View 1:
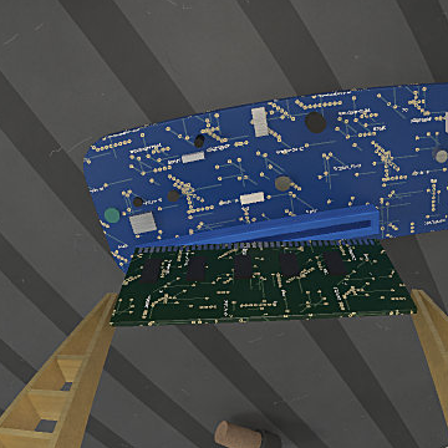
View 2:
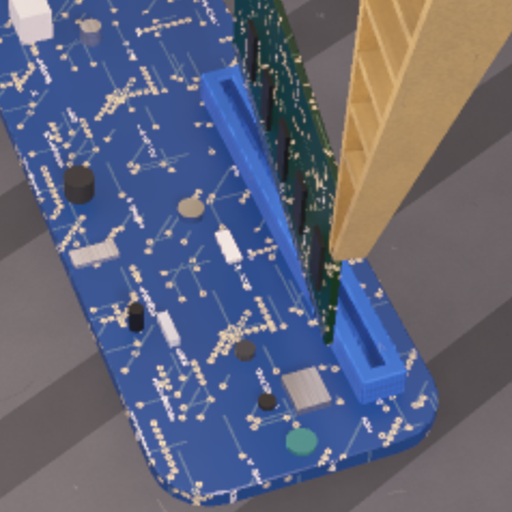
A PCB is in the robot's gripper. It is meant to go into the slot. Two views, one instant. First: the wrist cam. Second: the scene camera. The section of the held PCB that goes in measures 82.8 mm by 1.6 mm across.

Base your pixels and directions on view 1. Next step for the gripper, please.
Roll the PCB 9° counterclockwise, as seen from its tail end. Shift the PCB 4.3 mm to the far side. Then push it straight in.

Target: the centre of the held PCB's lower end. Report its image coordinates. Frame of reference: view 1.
[258, 243]

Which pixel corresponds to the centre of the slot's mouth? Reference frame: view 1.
[256, 242]

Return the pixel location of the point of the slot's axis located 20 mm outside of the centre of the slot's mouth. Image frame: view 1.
[260, 272]

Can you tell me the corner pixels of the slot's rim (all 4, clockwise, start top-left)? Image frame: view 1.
[145, 260], [369, 221], [369, 227], [147, 266]

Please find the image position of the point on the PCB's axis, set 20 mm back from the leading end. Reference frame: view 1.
[261, 276]

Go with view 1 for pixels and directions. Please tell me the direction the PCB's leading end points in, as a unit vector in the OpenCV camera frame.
[-0.07, -0.57, 0.82]

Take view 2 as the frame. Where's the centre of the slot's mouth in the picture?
[297, 211]

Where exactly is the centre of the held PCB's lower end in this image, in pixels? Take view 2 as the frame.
[279, 185]

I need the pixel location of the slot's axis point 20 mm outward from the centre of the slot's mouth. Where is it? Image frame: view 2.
[303, 143]

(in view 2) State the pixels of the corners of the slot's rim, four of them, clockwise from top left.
[220, 81], [233, 78], [384, 359], [371, 362]

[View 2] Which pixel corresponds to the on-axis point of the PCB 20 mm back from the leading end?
[284, 115]

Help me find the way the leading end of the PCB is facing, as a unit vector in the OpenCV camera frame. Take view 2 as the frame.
[-0.01, 0.63, 0.78]

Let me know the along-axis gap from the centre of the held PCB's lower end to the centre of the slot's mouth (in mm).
8.7

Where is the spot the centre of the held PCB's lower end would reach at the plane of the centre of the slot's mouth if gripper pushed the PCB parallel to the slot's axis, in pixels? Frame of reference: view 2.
[277, 214]

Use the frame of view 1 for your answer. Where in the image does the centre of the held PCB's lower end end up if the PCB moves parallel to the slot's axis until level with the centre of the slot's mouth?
[256, 232]
